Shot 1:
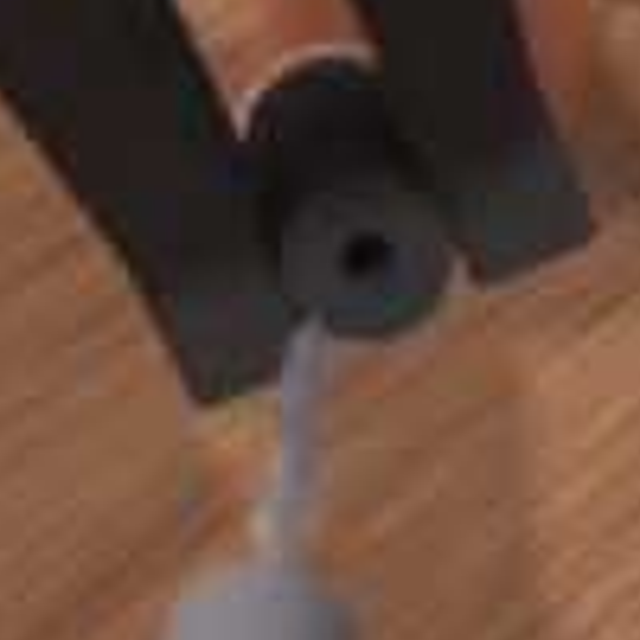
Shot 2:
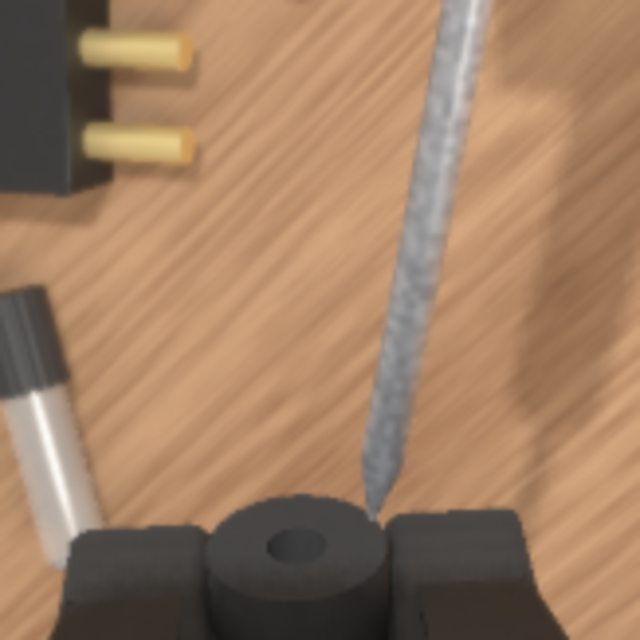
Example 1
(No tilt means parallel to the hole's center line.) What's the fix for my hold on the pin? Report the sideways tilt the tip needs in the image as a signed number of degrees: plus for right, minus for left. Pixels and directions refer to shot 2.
11°

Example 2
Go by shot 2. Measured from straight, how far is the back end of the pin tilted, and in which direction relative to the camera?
4°, away from the camera

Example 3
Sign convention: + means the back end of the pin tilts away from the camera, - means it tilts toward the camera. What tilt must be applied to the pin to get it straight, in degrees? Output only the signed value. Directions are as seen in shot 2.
-4

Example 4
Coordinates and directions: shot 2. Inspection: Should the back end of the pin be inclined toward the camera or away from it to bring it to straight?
The back end should be inclined 4° toward the camera.

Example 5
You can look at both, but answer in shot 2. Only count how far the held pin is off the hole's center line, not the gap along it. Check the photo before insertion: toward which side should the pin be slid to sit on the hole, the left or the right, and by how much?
The left, 4.6 mm

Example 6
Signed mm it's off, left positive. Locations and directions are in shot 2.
-4.6 mm

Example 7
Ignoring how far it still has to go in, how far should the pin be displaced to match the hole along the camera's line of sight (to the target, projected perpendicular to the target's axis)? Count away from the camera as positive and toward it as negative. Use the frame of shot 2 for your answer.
-2.1 mm
